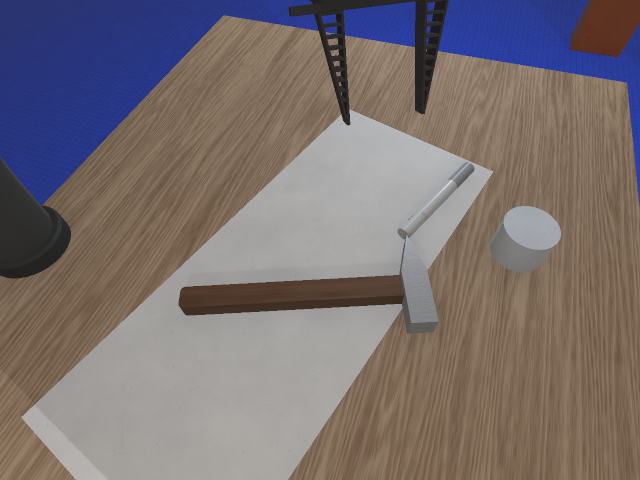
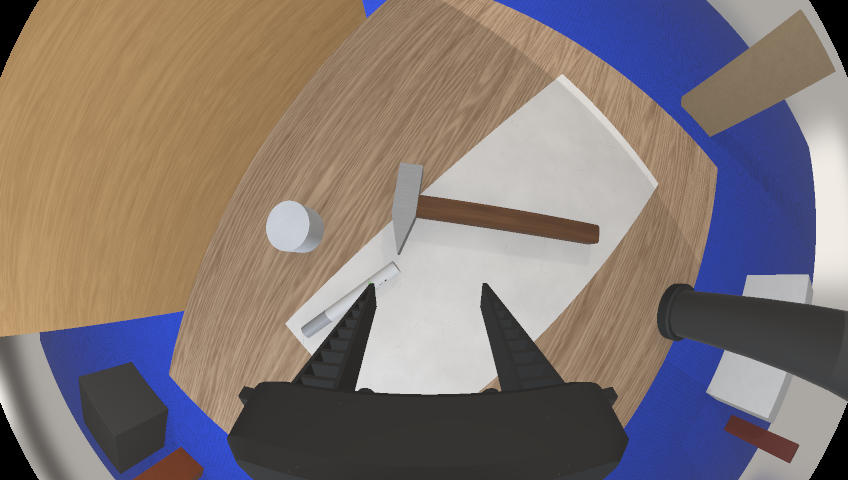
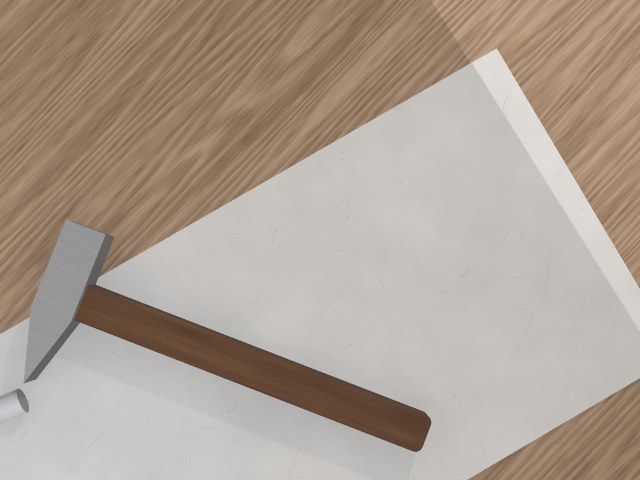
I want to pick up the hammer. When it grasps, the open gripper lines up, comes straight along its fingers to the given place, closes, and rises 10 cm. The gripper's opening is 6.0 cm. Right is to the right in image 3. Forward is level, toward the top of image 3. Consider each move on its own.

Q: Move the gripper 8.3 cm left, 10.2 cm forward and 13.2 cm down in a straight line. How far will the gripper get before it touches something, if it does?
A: About 17.1 cm

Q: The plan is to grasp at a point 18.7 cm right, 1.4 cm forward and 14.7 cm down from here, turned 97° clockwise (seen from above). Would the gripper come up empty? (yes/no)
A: yes

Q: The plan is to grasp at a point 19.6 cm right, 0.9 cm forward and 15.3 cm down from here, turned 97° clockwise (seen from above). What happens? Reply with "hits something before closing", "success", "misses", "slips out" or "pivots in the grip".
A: pivots in the grip

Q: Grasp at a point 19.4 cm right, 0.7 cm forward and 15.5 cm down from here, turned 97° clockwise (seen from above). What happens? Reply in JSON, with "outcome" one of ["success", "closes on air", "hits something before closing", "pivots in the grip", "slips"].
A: {"outcome": "pivots in the grip"}

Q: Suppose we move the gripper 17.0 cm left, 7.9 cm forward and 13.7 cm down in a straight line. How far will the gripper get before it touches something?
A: About 20.8 cm

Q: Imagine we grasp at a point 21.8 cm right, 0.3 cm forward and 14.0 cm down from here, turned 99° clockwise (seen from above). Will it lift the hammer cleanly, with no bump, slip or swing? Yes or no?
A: No

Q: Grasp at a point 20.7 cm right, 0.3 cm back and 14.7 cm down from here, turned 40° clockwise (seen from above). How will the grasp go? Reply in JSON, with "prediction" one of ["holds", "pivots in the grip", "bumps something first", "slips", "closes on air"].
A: {"prediction": "bumps something first"}

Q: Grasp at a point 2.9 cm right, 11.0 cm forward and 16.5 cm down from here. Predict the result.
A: A finger hits the hammer on the way in.

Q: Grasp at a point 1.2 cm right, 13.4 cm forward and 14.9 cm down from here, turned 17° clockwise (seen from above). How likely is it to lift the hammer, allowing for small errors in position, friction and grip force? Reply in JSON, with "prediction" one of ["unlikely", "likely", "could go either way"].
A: {"prediction": "could go either way"}

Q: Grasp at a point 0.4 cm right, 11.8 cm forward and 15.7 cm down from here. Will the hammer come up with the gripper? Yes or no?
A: Yes

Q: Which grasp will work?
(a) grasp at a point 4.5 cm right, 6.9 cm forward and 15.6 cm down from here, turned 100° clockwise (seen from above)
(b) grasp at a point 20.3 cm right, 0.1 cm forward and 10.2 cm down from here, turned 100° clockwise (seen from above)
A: (a)

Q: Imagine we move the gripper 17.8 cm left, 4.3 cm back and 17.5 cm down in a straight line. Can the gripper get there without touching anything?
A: No
